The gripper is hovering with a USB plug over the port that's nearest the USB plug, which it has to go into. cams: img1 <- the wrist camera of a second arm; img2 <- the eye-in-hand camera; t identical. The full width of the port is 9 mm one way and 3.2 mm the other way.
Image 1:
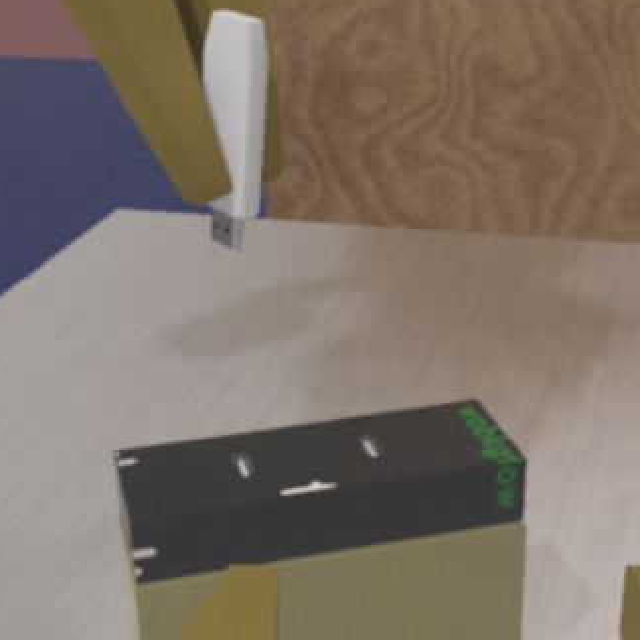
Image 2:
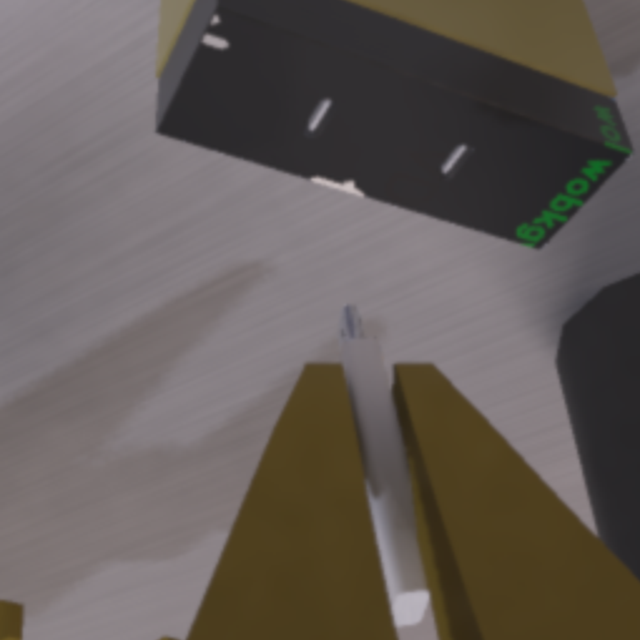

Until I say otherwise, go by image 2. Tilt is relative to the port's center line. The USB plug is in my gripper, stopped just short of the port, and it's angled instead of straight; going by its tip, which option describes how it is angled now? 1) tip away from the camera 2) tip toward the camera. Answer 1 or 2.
2
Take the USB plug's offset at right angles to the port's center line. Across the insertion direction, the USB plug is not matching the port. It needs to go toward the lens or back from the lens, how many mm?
Back from the lens, 2 mm.
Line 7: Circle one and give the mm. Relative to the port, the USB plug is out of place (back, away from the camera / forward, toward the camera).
Forward, toward the camera, 2 mm
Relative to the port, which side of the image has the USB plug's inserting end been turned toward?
Left
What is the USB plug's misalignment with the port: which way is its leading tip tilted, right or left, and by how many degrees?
Left, 6 degrees
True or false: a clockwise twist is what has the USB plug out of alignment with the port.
False
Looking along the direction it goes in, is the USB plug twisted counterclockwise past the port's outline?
Yes.
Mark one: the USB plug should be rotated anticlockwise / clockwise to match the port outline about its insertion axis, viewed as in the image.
clockwise
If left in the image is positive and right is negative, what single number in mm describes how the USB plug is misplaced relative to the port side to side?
-1 mm
